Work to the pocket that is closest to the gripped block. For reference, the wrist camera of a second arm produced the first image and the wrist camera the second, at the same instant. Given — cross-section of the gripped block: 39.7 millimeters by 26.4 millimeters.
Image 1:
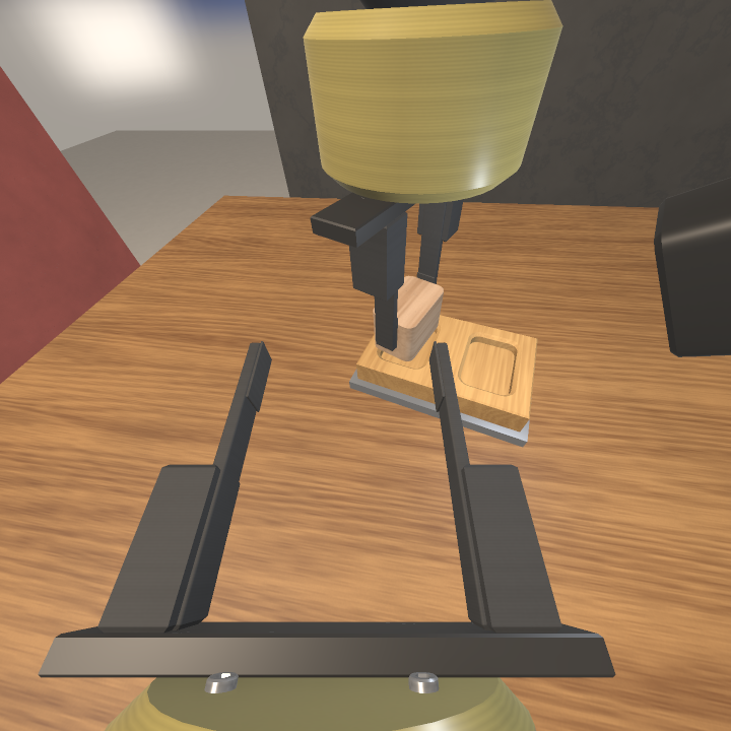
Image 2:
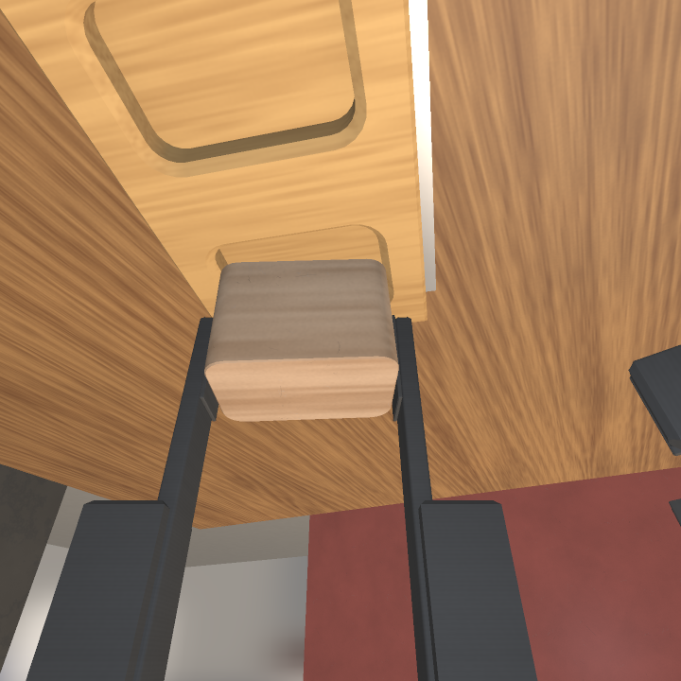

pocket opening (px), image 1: [409, 339]
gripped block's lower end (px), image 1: [407, 334]
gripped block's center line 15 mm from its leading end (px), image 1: [408, 316]
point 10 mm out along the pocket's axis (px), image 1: [410, 327]
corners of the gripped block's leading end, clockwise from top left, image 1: [405, 308], [440, 323], [409, 364], [372, 346]
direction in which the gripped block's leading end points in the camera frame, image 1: [0.05, 0.63, 0.78]
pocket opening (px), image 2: [303, 281]
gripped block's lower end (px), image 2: [306, 297]
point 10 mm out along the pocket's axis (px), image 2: [301, 311]
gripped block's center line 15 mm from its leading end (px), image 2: [305, 345]
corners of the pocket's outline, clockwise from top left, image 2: [206, 253], [375, 228], [388, 305], [247, 323]
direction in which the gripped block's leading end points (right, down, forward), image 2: [-0.04, -0.81, 0.59]
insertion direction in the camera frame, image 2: [0.00, -0.81, 0.58]
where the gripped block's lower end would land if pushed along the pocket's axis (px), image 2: [306, 286]
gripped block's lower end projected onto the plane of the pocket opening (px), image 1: [406, 338]
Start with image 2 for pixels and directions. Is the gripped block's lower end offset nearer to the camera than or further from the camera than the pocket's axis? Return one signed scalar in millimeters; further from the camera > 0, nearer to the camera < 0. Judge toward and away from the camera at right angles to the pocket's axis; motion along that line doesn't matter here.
1.7
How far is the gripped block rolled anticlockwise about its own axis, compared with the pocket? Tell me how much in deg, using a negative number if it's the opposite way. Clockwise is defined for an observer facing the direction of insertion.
-11
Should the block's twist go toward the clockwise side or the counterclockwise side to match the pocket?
counterclockwise
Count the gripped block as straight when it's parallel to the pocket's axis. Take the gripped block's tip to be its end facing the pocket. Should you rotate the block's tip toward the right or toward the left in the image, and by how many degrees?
Toward the right, 2°
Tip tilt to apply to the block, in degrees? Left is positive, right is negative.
-2°
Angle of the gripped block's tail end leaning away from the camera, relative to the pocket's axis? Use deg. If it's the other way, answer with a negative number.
-1
